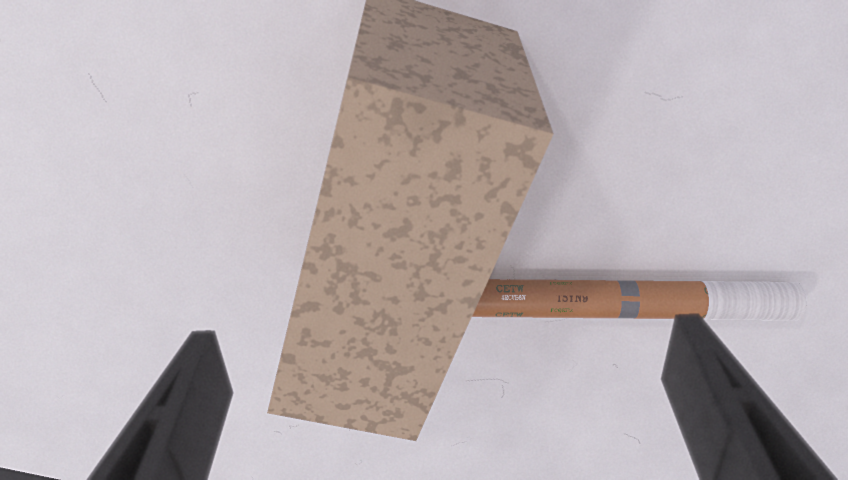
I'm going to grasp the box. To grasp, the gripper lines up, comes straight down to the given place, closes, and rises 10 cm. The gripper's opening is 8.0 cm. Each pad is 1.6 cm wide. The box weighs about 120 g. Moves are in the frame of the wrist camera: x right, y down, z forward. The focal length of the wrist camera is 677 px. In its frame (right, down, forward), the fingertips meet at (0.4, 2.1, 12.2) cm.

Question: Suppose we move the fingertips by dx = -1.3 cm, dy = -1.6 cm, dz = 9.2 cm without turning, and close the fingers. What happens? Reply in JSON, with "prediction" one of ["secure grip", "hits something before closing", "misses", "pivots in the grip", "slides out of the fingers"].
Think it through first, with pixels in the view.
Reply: Open fingertips: (268, 259) and (521, 250)
Their height above the table: 5.4 cm
Way in: clear.
The fingers overlap it by 2.3 cm from their tips.
Width at the pads: 5.8 cm
Once gripped, the pads press on it about 15° from head-on.
Weight: about 120 g
Center of mass: (393, 220), 0.3 cm horizontally from the middle of where it's gripped
The pads can hold that.
Answer: {"prediction": "secure grip"}
